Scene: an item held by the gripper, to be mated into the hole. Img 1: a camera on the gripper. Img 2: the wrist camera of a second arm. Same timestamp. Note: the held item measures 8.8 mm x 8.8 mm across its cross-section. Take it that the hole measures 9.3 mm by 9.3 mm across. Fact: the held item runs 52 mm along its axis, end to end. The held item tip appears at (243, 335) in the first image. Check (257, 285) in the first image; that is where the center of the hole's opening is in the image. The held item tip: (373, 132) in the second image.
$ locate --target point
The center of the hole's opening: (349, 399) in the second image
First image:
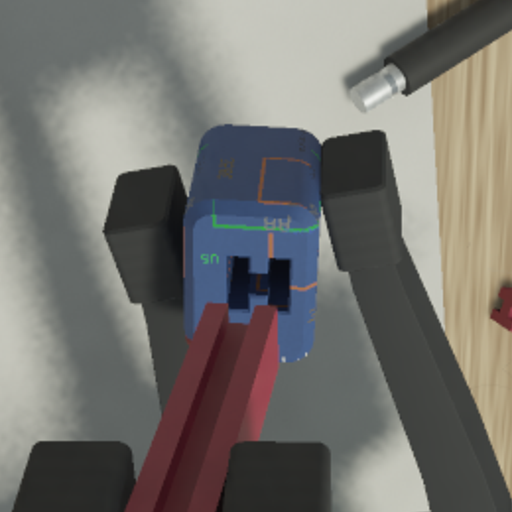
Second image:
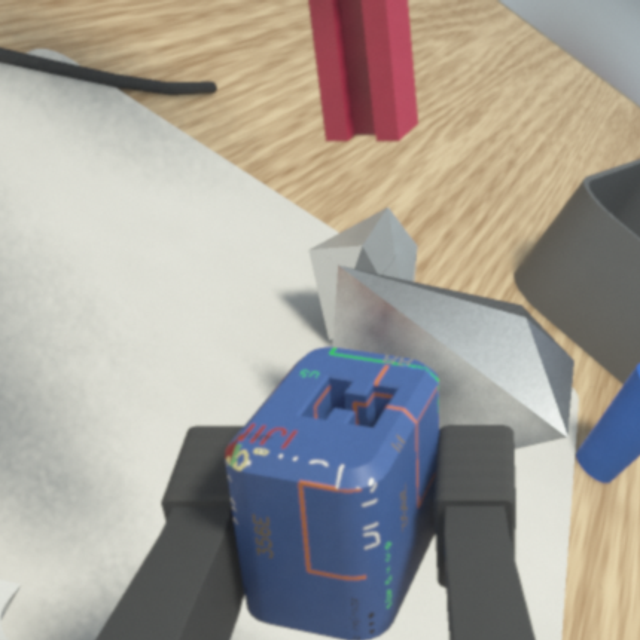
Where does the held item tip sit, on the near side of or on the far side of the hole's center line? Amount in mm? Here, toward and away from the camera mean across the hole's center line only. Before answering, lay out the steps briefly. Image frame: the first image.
The first image: tip at (243, 335), hole at (257, 285)
The second image: tip at (373, 132), hole at (349, 399)
Let g be the gap along the axis, d the offset away from the first image's camera, and s the offset to the right in the first image
s ≈ -1.2 mm
In the first image it looks 6.3 mm out along the axis: 0.55 g + 0.84 d = 6.3
In the second image it looks 31.4 mm out along the axis: 0.84 g - 0.48 d - 0.26 s = 31.4
Solving: g = 30.1 mm, d = -12.2 mm
Answer: 12.2 mm to the near side

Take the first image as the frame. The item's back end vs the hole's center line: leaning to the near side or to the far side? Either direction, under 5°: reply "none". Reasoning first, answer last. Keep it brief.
If it were straight, the item would be seen about 35° from end-on
It's seen about 32° from end-on
Its back end leans 35 - 32 = 3° to the near side, so its tip points to the far side
Answer: none

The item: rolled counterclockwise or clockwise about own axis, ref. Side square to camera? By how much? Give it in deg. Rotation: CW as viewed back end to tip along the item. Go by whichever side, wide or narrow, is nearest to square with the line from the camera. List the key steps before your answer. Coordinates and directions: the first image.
Across its tip, its midline runs from (208, 333) to (277, 336)
Square to the camera, that would run from (209, 323) to (276, 346)
So it's rolled about 18° counterclockwise
Answer: 18° counterclockwise

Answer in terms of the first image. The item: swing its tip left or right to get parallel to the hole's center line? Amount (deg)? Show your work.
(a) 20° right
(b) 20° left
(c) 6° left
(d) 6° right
Tip at (243, 335)
30 mm back along its center line: (195, 477)
If it were straight, that would be at (222, 495)
The difference has a component of 28.5 px left
At about 9.42 px/mm, that's 28.5 / 9.42 = 3.0 mm
Its back end leans asin(3.0 / 30) = 6° that way, so its tip points right
Answer: c
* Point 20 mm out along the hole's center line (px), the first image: (248, 365)
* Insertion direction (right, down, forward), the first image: [0.01, -0.59, 0.81]
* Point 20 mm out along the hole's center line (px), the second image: (340, 252)
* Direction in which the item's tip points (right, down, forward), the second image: [0.05, 0.90, 0.44]
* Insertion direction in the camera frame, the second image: [-0.03, 0.85, 0.52]
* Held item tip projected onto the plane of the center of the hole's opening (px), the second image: (382, 351)
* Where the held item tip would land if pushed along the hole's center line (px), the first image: (258, 213)

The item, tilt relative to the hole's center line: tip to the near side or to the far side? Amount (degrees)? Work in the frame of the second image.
6° to the near side

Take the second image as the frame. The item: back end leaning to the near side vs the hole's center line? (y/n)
No
